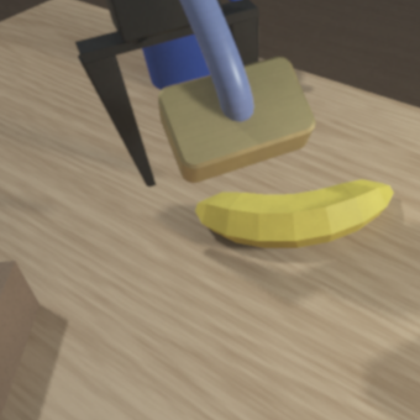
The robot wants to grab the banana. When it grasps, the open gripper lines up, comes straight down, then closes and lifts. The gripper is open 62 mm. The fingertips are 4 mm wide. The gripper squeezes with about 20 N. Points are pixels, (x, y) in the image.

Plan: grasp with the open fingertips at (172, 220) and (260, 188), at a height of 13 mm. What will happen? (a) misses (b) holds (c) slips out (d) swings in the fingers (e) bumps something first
c
